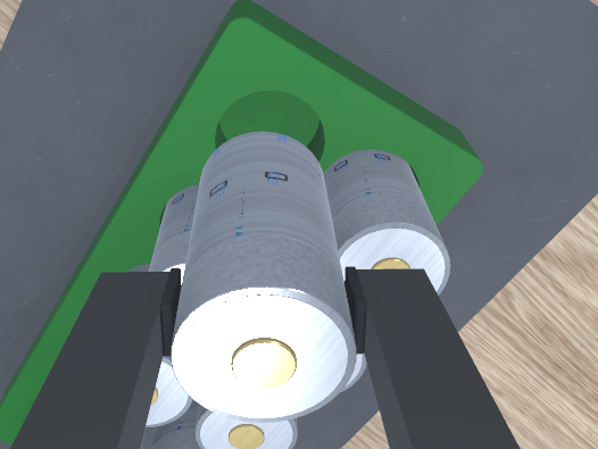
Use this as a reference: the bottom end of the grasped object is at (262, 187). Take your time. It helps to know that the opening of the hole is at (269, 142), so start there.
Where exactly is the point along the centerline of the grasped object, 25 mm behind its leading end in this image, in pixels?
(262, 242)
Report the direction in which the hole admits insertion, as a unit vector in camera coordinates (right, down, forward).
[-0.01, -0.47, 0.88]
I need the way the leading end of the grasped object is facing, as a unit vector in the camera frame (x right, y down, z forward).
[-0.02, -0.47, 0.88]
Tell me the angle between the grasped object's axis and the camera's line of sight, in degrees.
30
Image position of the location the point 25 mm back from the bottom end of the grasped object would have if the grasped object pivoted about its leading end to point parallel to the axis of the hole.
(262, 242)
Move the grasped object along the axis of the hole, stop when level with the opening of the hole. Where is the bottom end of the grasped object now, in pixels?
(262, 134)
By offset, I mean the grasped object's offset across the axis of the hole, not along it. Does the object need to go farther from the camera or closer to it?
Farther from the camera, by 2.7 mm.
